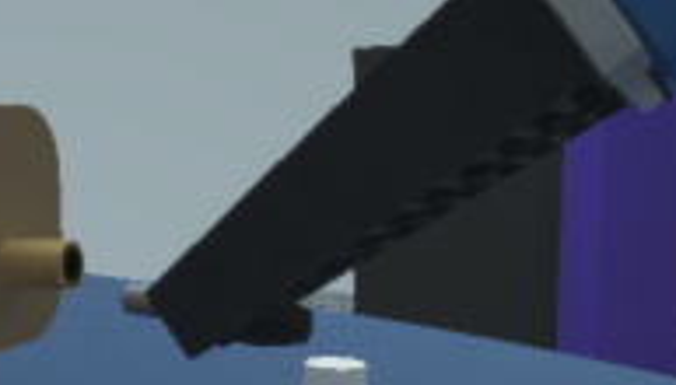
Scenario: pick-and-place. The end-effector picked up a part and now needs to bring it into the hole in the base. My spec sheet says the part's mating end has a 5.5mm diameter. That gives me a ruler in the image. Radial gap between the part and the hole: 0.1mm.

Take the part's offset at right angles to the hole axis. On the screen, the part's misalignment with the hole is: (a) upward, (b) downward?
(b) downward

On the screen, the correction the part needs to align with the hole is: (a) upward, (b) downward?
(a) upward

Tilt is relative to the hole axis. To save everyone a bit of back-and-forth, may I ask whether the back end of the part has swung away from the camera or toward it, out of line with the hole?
Toward

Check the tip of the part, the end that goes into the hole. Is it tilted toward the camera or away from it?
Away from it

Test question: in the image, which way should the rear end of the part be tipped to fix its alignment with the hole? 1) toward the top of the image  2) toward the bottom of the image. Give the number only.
1
